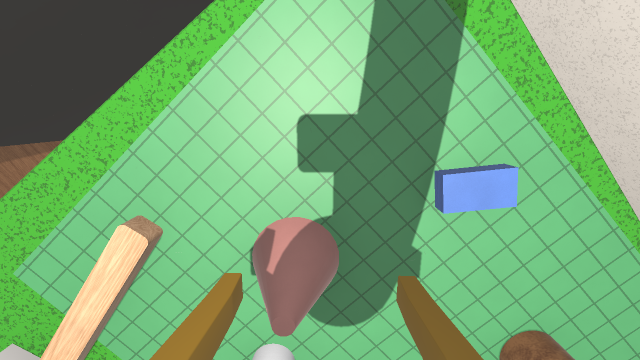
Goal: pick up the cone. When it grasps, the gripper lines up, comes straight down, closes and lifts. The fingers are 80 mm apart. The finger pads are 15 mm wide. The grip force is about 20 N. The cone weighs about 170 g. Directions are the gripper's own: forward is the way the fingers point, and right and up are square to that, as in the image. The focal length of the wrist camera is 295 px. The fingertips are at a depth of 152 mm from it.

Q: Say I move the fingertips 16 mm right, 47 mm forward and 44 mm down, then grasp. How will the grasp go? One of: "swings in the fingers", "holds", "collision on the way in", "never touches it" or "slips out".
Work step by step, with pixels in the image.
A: Open fingertips: [285, 304] and [399, 306]
Their height above the table: 66 mm
Way in: a finger hits the cone at [272, 322].
Answer: collision on the way in
